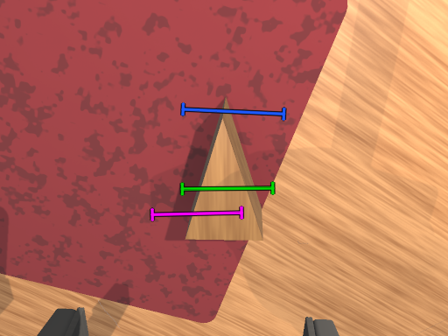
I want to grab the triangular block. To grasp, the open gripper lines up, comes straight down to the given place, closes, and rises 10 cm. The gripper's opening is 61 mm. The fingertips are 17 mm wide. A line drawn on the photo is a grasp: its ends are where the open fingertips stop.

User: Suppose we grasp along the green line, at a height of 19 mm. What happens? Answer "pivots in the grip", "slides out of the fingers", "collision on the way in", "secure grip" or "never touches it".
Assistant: secure grip
